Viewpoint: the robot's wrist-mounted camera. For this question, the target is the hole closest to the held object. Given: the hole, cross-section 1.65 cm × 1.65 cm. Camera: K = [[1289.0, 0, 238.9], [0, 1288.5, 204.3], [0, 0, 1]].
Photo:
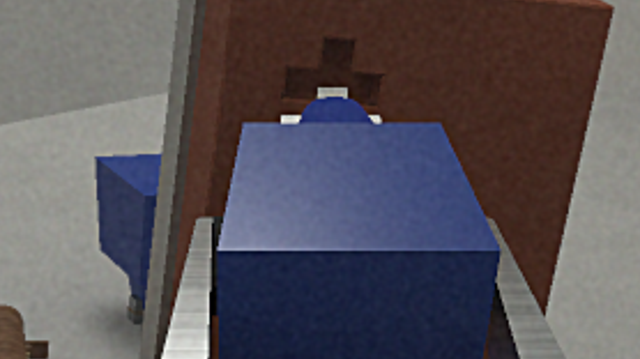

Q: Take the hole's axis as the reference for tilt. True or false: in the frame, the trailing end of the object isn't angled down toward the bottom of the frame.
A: False

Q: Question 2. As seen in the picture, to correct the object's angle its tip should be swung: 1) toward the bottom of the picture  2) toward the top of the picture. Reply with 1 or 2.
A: 1

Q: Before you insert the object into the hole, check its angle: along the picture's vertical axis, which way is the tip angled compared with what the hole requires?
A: Up

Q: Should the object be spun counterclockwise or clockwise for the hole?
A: Clockwise

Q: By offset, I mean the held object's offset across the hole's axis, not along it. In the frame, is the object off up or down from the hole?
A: down

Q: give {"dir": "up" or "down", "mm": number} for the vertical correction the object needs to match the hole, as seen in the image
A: {"dir": "up", "mm": 2.8}

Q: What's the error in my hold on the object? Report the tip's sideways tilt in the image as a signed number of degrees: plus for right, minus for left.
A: 7.1°

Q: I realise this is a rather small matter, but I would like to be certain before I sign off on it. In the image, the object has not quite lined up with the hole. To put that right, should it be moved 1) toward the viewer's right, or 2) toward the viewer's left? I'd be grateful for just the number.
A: 1
